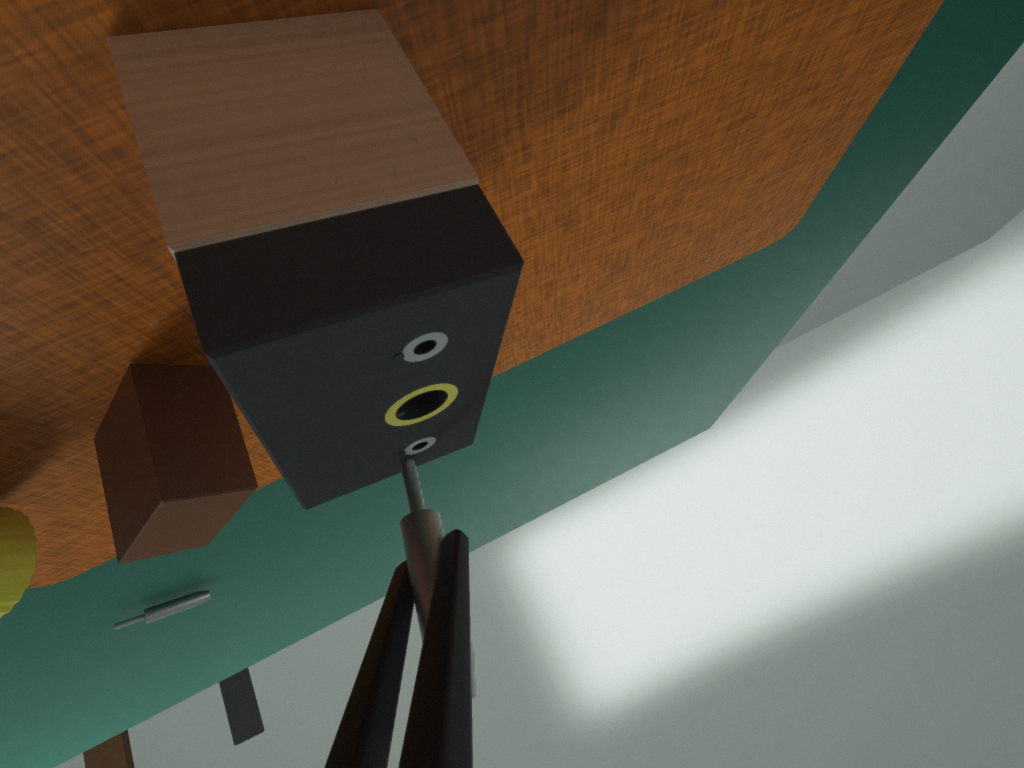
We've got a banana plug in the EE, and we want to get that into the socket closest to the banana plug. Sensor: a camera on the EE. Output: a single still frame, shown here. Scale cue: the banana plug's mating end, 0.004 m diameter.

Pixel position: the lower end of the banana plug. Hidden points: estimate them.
(407, 462)
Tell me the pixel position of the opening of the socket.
(420, 445)
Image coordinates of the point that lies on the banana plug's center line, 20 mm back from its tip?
(421, 527)
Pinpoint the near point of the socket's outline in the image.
(419, 443)
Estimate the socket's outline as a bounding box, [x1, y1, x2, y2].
[411, 441, 428, 450]
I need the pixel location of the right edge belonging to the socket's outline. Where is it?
(428, 442)
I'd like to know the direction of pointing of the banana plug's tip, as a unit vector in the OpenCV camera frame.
[-0.29, -0.72, 0.63]
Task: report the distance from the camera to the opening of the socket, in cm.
14.7 cm
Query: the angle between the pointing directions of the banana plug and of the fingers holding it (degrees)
29°
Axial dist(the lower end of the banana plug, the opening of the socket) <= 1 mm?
Yes
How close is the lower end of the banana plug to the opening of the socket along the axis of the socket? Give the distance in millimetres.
1 mm
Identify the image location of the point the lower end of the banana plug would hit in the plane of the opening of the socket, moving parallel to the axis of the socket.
(406, 460)
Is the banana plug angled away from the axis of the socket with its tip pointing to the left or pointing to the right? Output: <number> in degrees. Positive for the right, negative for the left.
8
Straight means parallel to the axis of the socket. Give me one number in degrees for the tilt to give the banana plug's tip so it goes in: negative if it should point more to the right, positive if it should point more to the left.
+8°
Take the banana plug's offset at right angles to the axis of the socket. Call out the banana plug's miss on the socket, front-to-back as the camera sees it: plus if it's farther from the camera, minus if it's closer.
+6 mm
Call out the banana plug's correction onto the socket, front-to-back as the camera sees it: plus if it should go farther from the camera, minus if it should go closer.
-6 mm
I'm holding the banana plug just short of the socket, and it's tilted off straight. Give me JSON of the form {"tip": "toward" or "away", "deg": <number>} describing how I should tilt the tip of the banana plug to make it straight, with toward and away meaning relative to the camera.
{"tip": "toward", "deg": 17}
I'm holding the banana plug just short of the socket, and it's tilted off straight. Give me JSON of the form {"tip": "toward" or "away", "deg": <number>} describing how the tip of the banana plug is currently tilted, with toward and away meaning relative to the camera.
{"tip": "away", "deg": 17}
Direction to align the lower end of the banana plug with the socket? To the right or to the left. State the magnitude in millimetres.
Right, 5 mm
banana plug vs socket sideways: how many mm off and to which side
5 mm, left
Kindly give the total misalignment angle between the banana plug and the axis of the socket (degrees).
19°
